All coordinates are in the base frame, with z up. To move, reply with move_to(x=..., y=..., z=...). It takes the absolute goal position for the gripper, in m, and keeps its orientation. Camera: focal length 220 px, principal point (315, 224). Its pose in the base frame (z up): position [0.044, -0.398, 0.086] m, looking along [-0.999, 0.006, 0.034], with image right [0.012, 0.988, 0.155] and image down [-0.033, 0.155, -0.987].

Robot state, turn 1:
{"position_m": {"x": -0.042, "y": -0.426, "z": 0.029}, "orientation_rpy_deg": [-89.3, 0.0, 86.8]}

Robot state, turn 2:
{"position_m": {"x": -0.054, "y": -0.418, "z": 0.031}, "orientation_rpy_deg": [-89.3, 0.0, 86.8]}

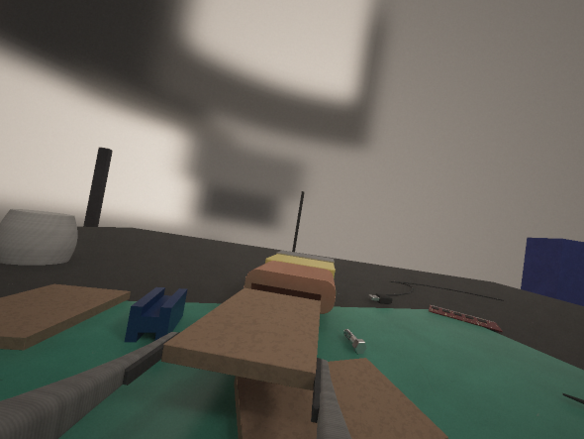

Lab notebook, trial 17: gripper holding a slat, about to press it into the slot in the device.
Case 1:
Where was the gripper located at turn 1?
{"x": -0.042, "y": -0.426, "z": 0.029}

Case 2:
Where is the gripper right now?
{"x": -0.054, "y": -0.418, "z": 0.031}

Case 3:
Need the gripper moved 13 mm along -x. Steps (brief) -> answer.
Now at {"x": -0.054, "y": -0.418, "z": 0.031}
Move by {"x": -0.013, "y": 0.000, "z": 0.000}
x: -0.054 - 0.013 = -0.067
y: -0.418 + 0.000 = -0.418
z: 0.031 + 0.000 = 0.031
Answer: move_to(x=-0.067, y=-0.418, z=0.031)

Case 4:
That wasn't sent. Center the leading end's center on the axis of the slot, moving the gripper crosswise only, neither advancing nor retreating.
move_to(x=-0.054, y=-0.418, z=0.031)
